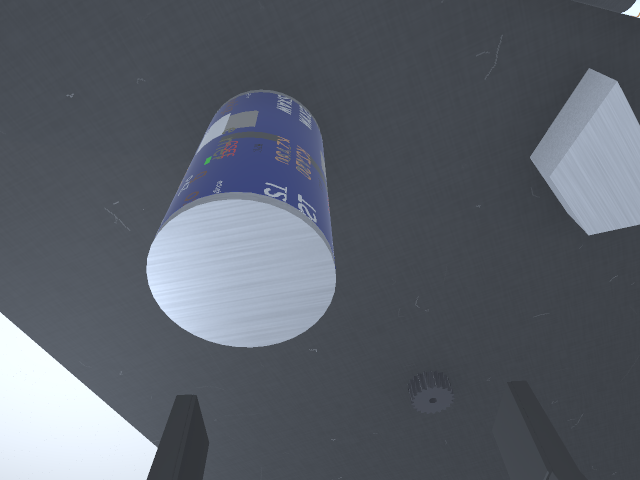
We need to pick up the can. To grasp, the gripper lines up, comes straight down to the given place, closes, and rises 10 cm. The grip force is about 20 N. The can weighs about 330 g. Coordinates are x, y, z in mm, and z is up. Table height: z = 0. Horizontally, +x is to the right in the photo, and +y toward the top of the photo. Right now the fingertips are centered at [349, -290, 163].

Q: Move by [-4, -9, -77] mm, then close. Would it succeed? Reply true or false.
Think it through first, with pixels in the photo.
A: Open fingertips: [227, 282] and [424, 274]
Their height above the table: 86 mm
Way in: a finger hits the can at [214, 341].
Answer: false
